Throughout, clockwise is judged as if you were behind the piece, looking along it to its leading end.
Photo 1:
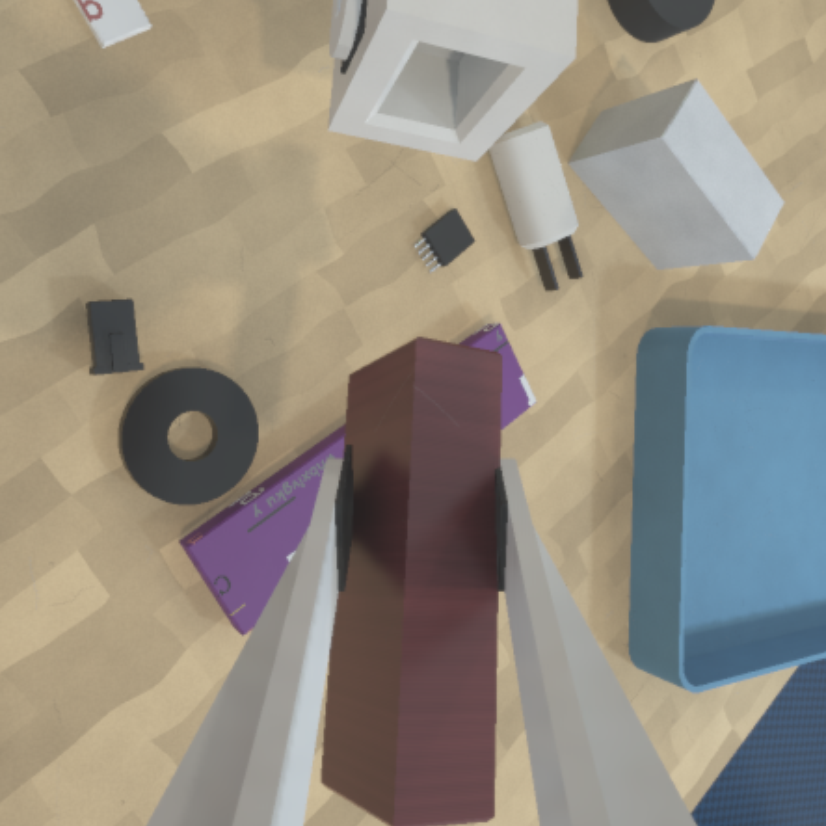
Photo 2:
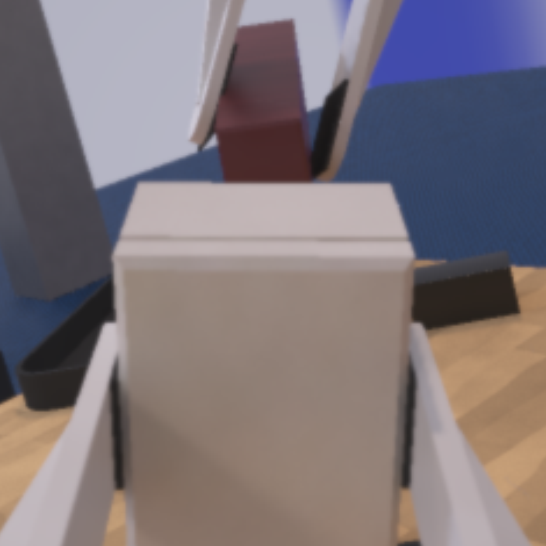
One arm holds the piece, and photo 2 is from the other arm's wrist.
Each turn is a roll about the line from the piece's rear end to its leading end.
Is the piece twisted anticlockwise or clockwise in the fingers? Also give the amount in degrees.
27.4° clockwise
